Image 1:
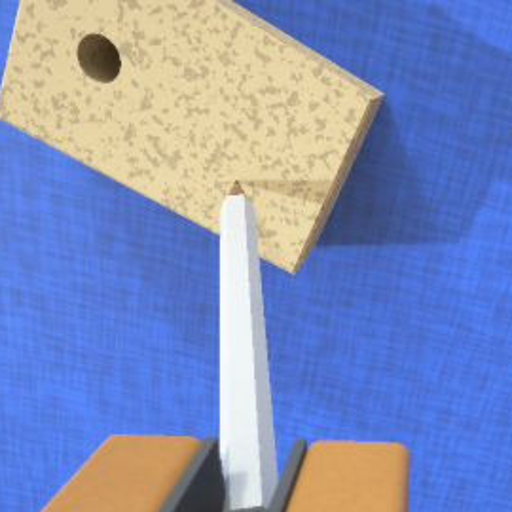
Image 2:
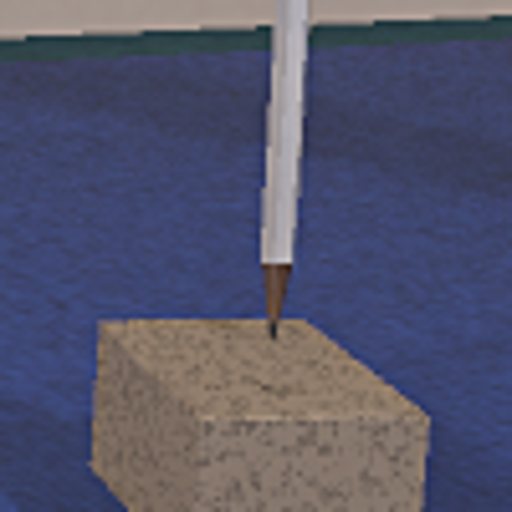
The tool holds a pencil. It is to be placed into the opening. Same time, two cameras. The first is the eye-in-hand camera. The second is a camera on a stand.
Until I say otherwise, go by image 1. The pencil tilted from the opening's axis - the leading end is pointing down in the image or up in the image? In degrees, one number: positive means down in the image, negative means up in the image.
-15

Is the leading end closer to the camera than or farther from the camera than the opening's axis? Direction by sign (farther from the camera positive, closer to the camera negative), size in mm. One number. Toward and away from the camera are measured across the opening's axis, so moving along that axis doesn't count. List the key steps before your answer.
Image 1: leading end at (236, 181), opening at (99, 58)
Image 2: leading end at (272, 341), opening at (284, 389)
Let g be the gap along the axis, d the offset away from image 1's camera, and s the offset downward in image 1
s ≈ 28.1 mm
In image 1 it looks -24.4 mm out along the axis: 0.4 g + 0.9 d - 0.18 s = -24.4
In image 2 it looks 9.5 mm out along the axis: 0.97 g - 0.14 d + 0.22 s = 9.5
Solving: g = 0.3 mm, d = -21.6 mm
=> -21.6

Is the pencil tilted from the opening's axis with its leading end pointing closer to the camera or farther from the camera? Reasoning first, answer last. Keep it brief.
Leading end at (236, 181)
50 mm back along its center line: (241, 289)
If it were straight, that would be at (157, 224)
The difference has a component of 54.3 px closer to the camera
At about 5.73 px/mm, that's 54.3 / 5.73 = 9.5 mm
Its rear end leans asin(9.5 / 50) = 11° that way, so its leading end points farther from the camera
=> farther
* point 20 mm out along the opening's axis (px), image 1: (52, 56)
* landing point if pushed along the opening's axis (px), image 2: (272, 343)
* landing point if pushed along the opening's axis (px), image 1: (236, 181)

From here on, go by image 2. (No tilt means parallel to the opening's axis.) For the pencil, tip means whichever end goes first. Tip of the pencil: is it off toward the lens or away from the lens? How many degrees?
Toward the lens, 19°

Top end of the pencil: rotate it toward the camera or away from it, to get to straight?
Toward
